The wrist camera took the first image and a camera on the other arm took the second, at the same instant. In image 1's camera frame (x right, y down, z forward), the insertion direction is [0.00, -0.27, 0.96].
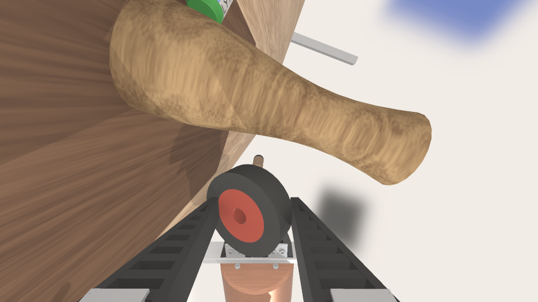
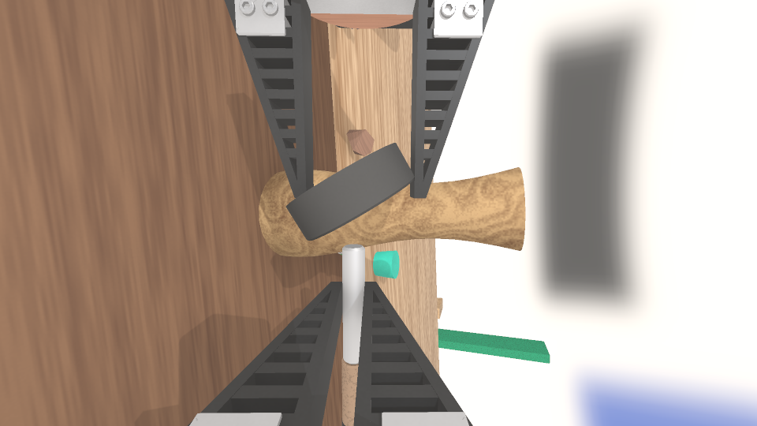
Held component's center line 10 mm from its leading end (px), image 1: [245, 211]
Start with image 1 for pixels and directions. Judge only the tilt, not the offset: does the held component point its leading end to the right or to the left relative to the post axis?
Right
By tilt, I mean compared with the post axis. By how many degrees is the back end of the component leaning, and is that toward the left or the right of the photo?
30°, toward the left.
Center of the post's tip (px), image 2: [353, 246]
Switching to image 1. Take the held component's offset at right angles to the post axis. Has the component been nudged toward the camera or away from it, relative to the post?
Toward it
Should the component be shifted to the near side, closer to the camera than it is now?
No
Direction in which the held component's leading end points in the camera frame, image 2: [0.50, 0.86, 0.12]
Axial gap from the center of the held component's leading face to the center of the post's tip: 14.8 mm
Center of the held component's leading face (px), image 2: [361, 208]
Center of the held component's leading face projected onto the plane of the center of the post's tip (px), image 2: [361, 244]
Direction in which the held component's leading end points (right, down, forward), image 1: [0.51, -0.25, 0.82]
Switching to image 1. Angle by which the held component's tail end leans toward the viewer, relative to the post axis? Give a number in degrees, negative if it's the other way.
-6
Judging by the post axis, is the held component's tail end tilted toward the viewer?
No
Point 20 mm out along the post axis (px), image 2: [353, 196]
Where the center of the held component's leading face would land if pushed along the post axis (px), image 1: [257, 191]
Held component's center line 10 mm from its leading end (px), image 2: [349, 187]
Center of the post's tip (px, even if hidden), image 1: [252, 195]
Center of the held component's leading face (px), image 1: [255, 202]
